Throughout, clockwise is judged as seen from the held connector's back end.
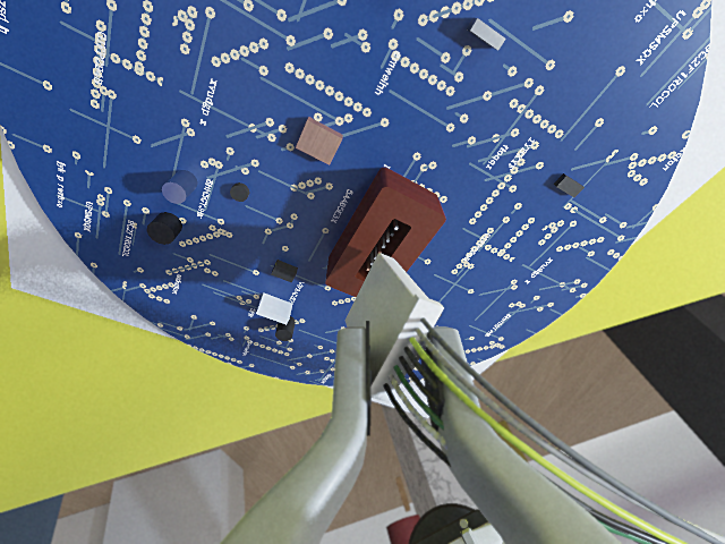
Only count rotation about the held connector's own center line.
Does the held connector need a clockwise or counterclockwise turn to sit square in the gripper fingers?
Counterclockwise
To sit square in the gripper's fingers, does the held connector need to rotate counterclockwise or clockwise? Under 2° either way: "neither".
Counterclockwise
